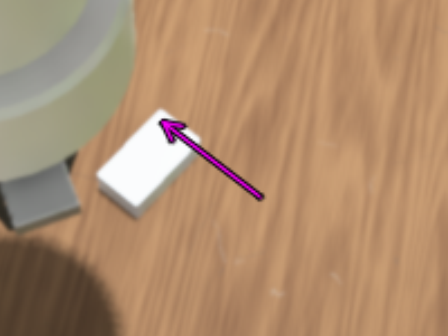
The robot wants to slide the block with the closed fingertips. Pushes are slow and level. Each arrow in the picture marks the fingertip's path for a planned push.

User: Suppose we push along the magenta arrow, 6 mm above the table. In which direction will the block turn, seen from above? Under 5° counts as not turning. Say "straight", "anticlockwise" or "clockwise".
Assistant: anticlockwise
